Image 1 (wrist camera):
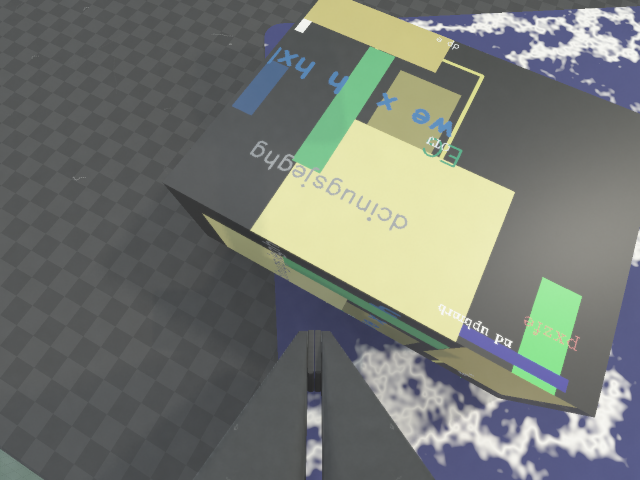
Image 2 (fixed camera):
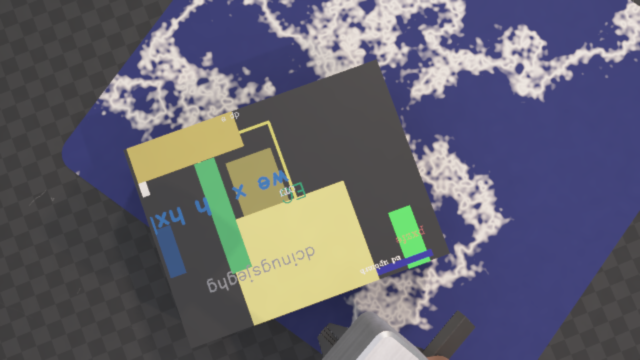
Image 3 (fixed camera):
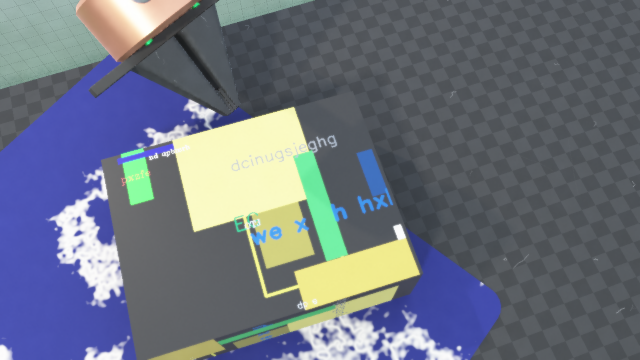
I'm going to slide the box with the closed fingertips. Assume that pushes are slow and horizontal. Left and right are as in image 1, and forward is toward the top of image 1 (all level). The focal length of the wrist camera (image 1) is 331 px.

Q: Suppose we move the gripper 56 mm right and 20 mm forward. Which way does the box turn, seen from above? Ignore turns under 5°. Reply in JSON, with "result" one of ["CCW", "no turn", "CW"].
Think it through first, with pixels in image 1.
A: The push goes from (314, 339) to (466, 283).
In image 1, it goes mostly right.
The center of mass is at (407, 186). Projected to the push's height, it's at (412, 176).
The push's line passes below the center of mass.
Pushing right, below the center of mass, turns it counterclockwise.
Answer: {"result": "CCW"}
